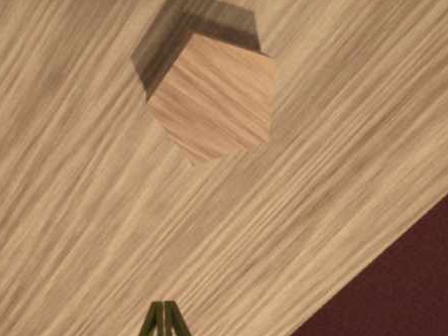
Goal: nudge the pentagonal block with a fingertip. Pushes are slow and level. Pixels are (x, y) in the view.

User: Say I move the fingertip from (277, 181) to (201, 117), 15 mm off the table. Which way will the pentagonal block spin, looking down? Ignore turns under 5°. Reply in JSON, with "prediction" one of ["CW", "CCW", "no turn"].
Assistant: {"prediction": "CW"}
